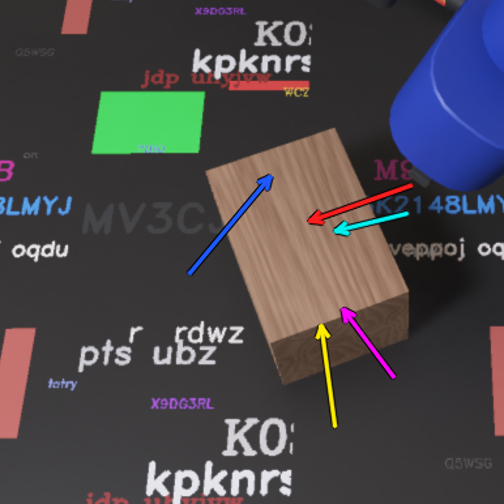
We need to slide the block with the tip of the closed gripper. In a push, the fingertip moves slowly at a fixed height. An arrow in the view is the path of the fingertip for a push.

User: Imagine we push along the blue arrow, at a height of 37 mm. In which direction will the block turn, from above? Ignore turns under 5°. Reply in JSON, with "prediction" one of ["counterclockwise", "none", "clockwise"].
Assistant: {"prediction": "clockwise"}
